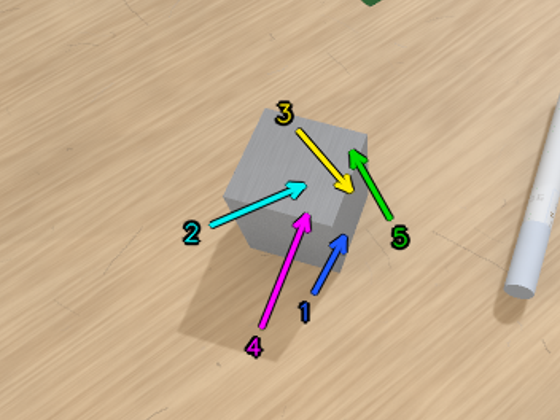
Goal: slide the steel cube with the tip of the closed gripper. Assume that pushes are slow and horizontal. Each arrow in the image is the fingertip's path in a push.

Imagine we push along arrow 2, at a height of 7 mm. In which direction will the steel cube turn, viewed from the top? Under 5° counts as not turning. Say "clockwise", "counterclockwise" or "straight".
clockwise

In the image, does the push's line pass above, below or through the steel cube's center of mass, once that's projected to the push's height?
Above it

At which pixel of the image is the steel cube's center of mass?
[304, 194]

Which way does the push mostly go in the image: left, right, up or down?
right
